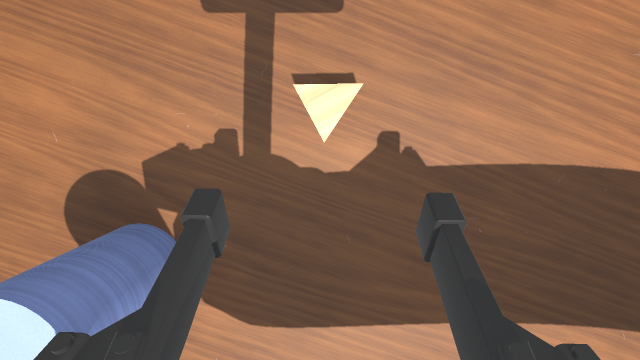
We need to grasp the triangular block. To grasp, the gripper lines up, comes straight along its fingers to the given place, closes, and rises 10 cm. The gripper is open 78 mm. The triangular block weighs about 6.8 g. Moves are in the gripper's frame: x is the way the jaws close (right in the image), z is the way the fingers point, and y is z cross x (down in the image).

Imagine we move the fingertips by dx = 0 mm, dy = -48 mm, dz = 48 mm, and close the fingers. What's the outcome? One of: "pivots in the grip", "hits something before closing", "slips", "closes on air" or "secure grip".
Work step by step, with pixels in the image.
Open fingertips: [234, 50] and [416, 52]
Their height above the table: 39 mm
Way in: clear.
Between the pads: nothing. They close 21 mm to the side of it.
Answer: closes on air
